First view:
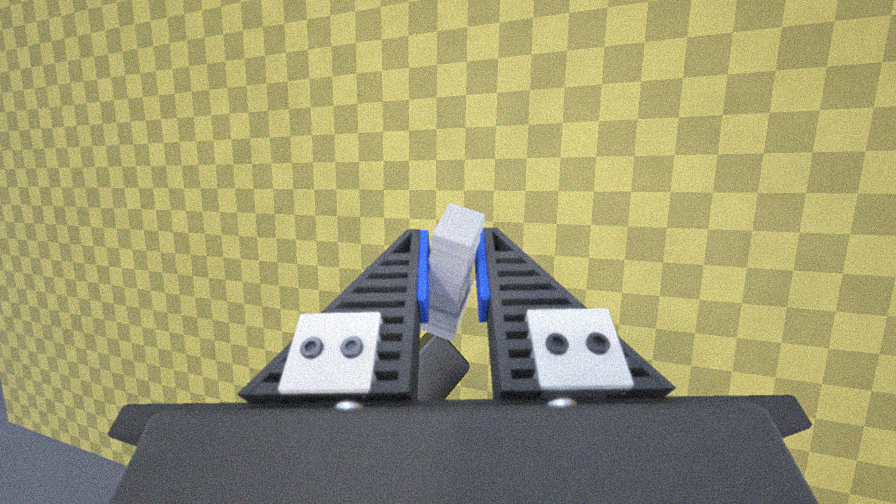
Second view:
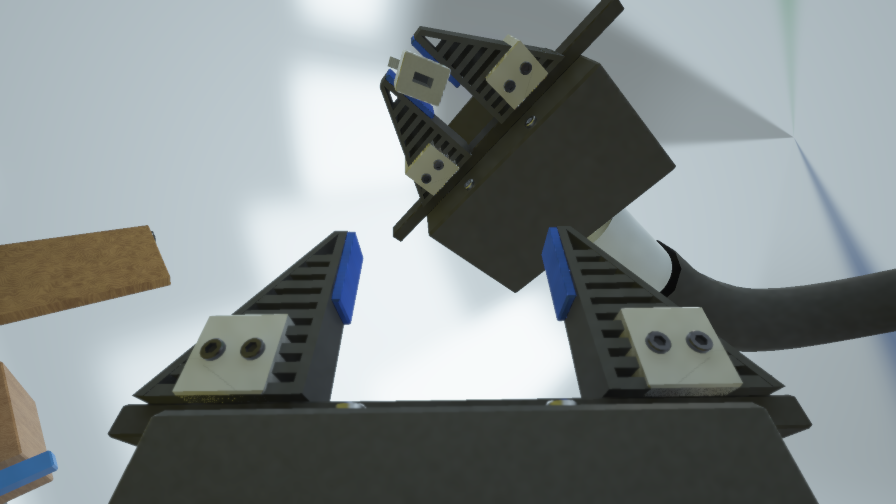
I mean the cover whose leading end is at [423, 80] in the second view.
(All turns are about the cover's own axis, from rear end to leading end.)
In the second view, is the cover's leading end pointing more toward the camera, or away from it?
Toward
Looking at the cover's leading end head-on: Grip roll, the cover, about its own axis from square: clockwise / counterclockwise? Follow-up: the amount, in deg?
Counterclockwise, 21°
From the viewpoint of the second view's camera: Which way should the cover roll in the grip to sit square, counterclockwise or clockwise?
Clockwise
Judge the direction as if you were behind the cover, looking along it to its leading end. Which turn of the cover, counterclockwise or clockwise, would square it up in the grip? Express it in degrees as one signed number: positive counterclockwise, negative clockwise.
21
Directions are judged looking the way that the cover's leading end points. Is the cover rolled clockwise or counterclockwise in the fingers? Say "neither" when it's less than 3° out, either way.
Clockwise
